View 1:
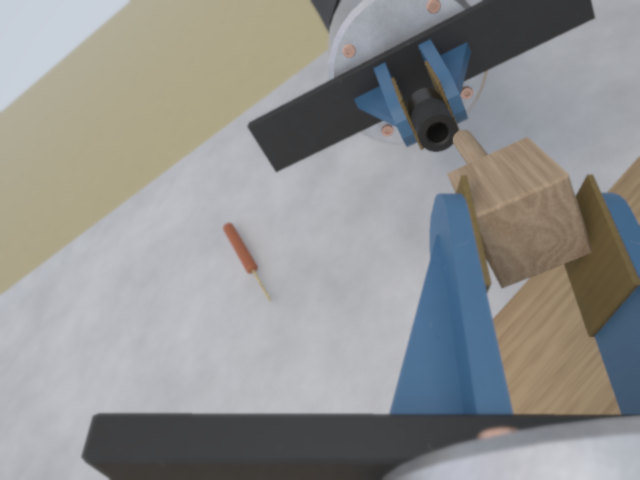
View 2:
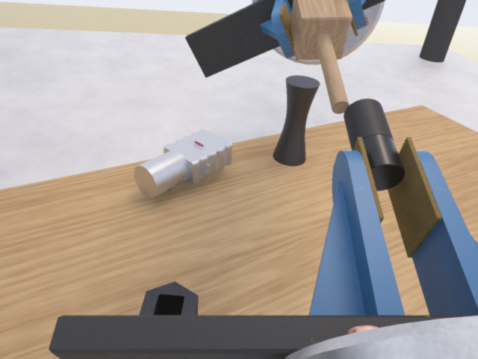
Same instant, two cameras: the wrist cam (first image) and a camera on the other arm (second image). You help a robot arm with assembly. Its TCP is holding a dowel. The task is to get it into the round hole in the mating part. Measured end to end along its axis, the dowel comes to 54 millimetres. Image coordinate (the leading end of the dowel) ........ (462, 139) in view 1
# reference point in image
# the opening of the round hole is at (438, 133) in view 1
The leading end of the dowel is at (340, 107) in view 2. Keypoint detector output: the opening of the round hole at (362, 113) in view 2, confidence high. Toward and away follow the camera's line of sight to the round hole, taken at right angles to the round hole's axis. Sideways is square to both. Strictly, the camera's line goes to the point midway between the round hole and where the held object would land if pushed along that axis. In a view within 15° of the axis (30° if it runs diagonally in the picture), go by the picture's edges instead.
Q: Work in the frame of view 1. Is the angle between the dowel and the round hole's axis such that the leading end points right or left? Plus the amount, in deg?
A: Left, 2 deg

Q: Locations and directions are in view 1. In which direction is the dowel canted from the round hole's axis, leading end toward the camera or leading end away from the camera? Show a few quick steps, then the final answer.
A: If it were straight, the dowel would be seen about 26° from end-on
It's seen about 23° from end-on
Its back end leans 26 - 23 = 3° toward the camera, so its leading end points away from the camera
Answer: Away

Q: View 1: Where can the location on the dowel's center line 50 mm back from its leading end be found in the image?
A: (526, 225)

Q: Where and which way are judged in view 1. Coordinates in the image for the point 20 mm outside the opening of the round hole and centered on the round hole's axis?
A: (452, 164)

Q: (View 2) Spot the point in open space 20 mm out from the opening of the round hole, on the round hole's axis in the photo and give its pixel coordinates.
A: (350, 71)

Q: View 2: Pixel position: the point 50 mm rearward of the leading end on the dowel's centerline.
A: (315, 12)

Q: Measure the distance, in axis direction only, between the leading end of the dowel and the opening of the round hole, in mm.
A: 4.9 mm

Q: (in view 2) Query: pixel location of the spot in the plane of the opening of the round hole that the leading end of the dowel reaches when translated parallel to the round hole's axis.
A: (343, 119)

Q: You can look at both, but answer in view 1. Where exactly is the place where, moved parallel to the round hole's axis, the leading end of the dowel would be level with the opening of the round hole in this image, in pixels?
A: (458, 132)
